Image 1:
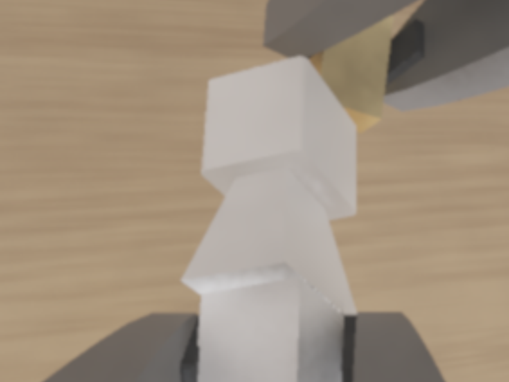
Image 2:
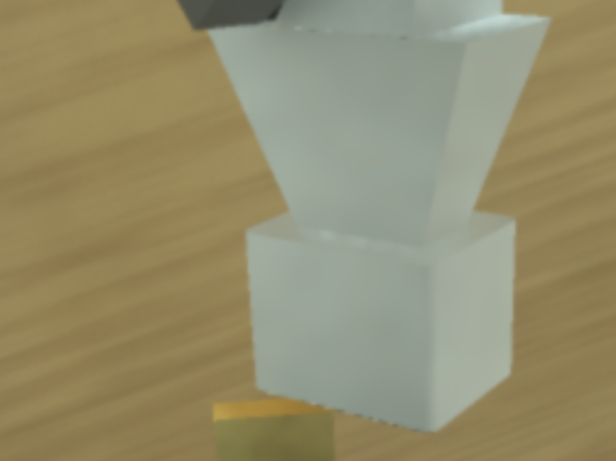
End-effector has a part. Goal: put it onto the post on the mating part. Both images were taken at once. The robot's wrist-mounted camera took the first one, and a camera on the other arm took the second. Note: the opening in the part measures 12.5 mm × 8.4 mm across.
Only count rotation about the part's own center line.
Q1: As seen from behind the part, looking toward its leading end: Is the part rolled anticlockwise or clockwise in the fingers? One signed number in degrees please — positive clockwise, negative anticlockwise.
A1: -21.6
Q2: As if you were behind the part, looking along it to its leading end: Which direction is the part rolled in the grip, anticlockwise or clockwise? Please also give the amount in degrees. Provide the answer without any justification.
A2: 21.6° anticlockwise
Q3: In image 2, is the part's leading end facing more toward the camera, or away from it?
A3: Away
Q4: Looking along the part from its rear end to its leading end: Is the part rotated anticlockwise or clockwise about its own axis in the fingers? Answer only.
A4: Anticlockwise
